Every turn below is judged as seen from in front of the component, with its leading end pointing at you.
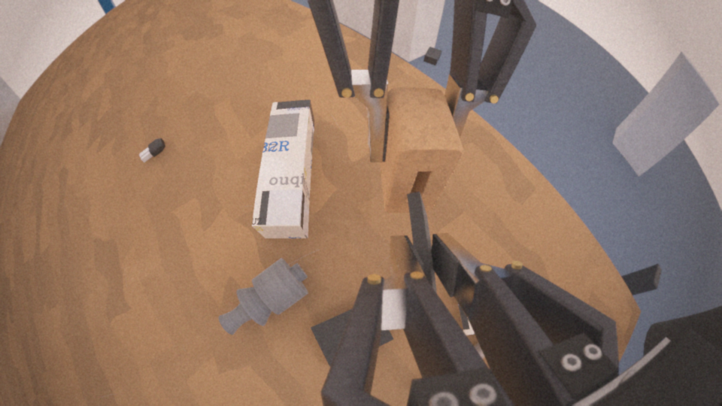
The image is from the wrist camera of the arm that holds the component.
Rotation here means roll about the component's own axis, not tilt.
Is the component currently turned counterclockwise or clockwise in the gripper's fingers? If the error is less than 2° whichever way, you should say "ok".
clockwise
